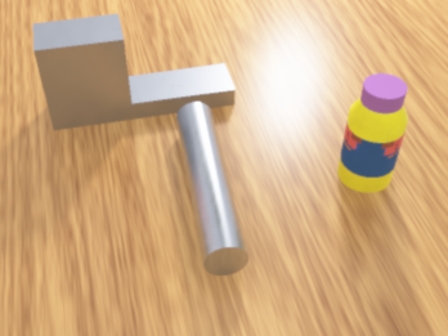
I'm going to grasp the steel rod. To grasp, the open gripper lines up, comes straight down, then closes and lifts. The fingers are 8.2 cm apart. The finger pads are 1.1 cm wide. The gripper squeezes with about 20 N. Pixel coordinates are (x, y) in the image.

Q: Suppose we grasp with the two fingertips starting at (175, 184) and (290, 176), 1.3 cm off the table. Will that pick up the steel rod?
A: Yes
